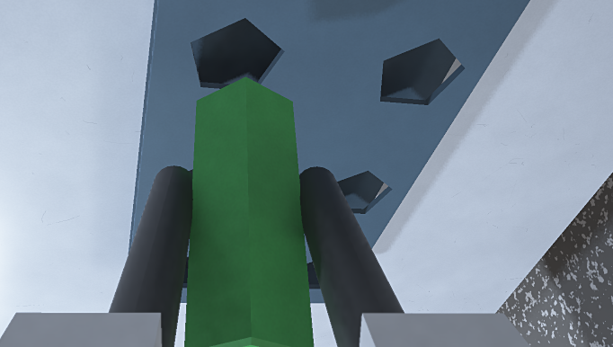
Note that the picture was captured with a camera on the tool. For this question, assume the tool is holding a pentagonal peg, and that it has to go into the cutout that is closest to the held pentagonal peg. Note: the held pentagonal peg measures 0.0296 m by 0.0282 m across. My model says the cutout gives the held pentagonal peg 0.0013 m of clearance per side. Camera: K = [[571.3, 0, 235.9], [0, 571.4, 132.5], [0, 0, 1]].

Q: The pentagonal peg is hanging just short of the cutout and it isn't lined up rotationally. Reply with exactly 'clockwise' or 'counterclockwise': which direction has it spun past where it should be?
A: counterclockwise
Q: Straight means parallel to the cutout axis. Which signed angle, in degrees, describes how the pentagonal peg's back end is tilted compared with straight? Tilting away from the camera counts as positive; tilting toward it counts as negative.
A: +5°
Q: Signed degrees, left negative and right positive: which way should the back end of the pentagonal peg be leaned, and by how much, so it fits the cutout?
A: +6°
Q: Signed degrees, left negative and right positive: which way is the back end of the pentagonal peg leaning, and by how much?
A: -6°
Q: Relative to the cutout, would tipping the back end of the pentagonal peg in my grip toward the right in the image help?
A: Yes
